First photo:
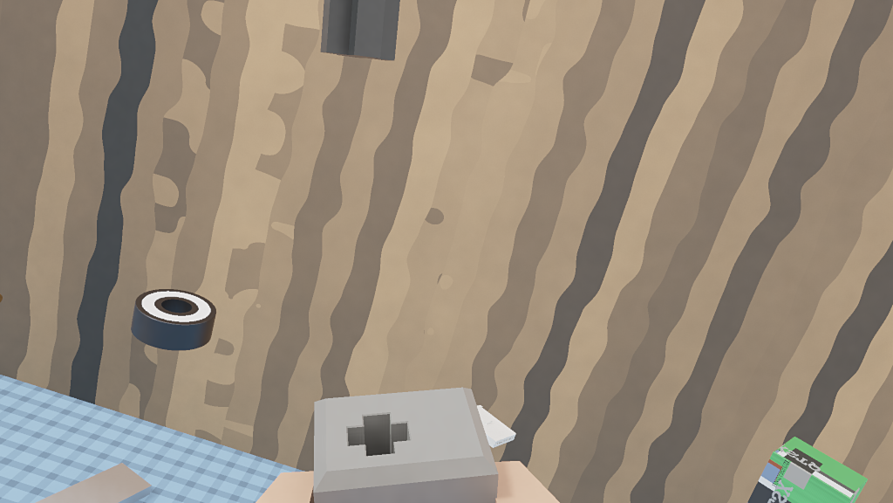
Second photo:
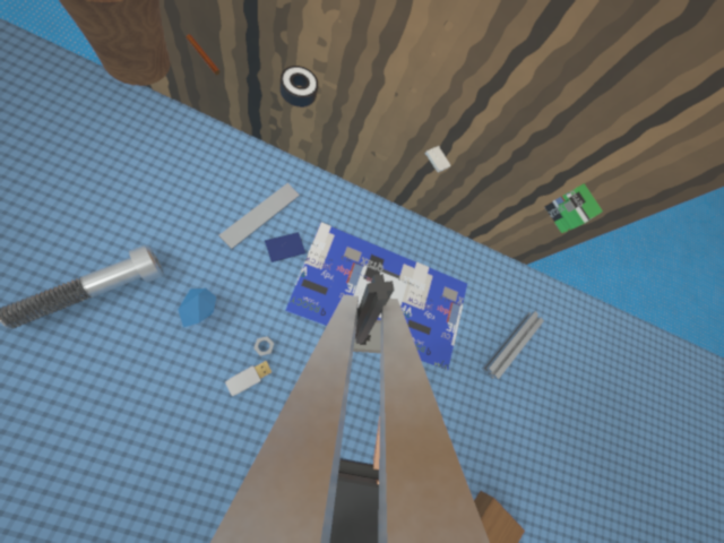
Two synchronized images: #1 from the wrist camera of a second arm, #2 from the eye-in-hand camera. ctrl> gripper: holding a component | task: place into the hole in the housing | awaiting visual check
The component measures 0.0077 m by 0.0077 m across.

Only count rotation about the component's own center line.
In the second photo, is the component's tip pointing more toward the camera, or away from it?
away
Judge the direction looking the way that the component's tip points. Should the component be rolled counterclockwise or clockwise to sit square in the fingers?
clockwise
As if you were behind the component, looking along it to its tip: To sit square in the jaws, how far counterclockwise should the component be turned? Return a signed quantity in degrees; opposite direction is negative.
-13.0
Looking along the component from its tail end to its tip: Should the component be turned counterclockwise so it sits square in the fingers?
no
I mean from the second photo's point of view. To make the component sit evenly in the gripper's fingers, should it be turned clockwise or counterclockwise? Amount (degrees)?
13.0° clockwise
